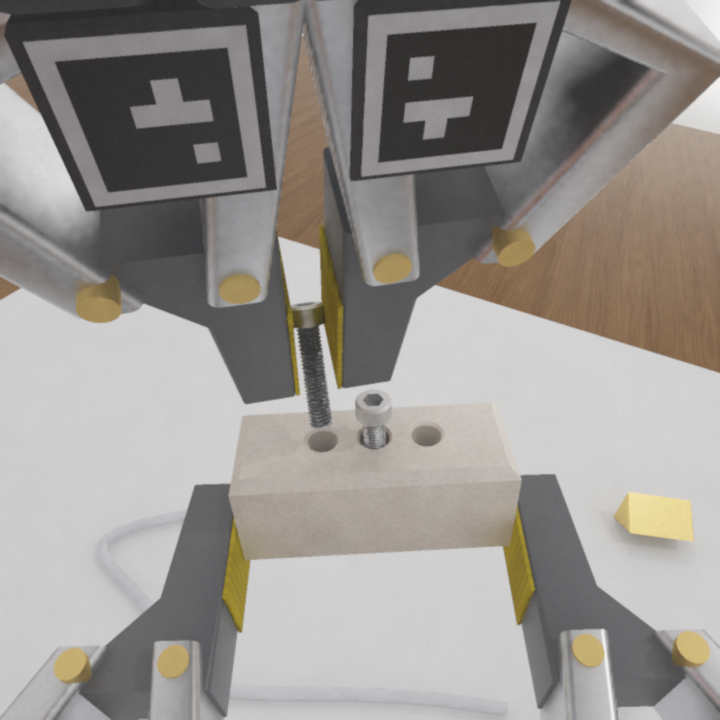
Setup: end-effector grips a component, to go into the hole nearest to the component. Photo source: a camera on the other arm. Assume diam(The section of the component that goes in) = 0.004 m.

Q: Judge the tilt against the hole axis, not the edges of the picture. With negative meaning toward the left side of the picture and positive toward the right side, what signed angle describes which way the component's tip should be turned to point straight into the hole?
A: -2°
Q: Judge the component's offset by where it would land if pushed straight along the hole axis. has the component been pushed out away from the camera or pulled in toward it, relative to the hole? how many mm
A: pulled in toward the camera, 1.6 mm
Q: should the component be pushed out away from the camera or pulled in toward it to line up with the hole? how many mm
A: pushed out away from the camera, 1.6 mm
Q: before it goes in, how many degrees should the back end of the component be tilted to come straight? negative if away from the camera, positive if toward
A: +24°
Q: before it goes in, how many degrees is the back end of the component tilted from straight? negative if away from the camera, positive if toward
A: -24°
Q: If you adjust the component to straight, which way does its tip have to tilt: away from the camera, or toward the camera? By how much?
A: Away from the camera, 24 degrees
